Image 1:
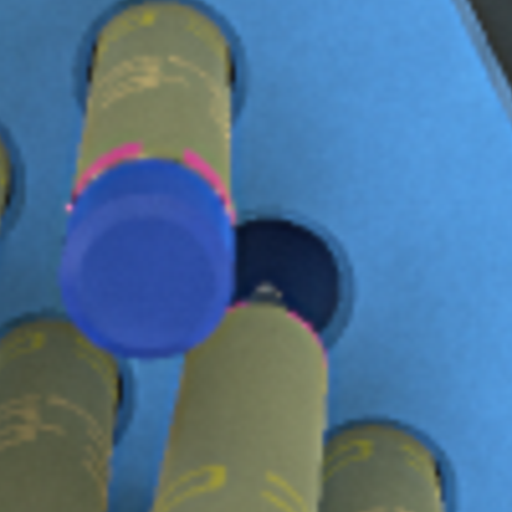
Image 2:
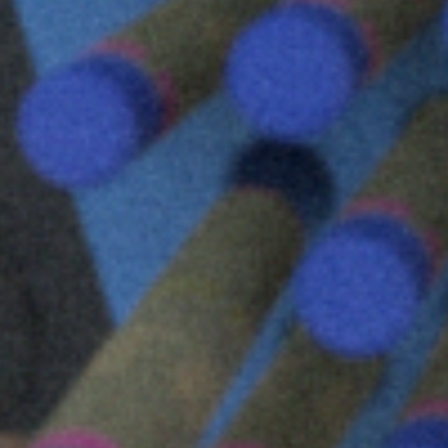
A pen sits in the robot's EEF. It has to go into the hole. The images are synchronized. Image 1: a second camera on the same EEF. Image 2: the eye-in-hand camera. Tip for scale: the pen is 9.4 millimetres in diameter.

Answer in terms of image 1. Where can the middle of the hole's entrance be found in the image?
(269, 291)

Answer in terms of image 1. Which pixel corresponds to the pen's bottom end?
(266, 290)

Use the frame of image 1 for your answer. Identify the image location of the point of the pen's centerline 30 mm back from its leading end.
(245, 444)

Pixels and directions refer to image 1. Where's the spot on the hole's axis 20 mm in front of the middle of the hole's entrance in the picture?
(274, 383)

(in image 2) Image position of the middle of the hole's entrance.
(280, 191)

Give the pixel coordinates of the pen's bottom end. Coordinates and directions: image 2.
(282, 193)

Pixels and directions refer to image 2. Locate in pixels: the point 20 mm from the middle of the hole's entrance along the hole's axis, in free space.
(230, 247)

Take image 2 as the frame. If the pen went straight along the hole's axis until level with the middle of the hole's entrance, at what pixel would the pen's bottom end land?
(282, 192)

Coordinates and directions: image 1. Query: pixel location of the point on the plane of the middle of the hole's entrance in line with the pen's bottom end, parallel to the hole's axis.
(266, 290)

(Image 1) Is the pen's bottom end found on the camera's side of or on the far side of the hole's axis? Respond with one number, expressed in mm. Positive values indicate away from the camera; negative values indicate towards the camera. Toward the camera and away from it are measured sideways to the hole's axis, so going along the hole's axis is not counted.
-0.1

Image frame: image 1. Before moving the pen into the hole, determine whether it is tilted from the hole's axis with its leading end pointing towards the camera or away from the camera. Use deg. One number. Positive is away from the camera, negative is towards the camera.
-1

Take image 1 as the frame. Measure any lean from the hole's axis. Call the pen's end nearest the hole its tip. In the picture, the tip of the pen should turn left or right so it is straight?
left

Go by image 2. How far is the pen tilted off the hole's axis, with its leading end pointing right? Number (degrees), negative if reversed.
-4

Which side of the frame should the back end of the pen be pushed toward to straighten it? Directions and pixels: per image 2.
Left
